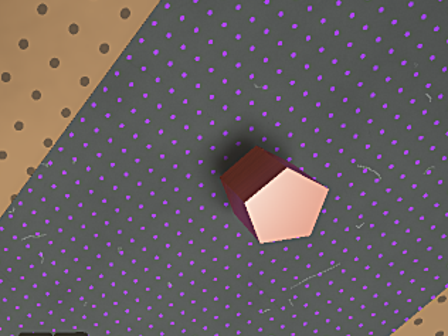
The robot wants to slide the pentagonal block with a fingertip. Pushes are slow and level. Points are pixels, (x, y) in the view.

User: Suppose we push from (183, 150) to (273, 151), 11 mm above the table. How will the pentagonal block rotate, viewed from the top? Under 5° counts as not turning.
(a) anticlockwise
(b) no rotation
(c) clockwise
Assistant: c
